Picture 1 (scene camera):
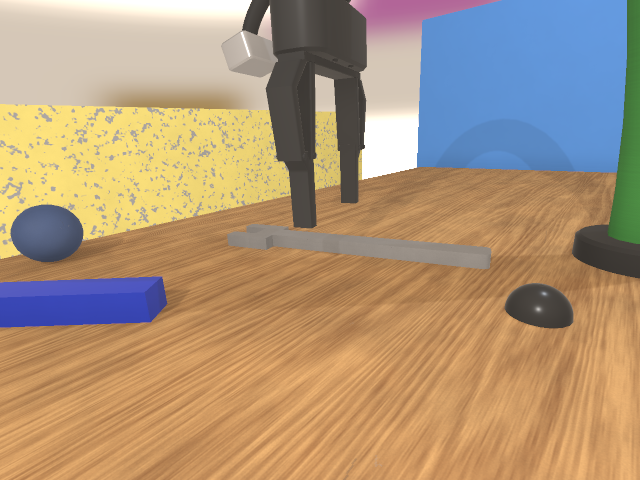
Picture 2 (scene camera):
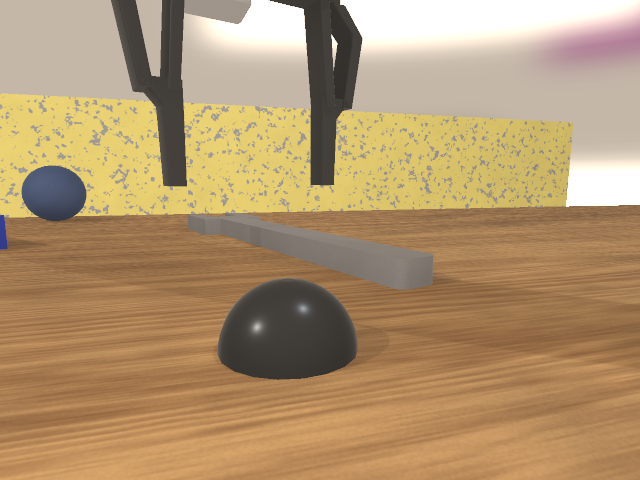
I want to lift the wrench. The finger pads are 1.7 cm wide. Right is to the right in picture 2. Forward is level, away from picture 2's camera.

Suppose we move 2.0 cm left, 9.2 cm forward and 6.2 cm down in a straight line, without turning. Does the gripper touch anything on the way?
Yes.
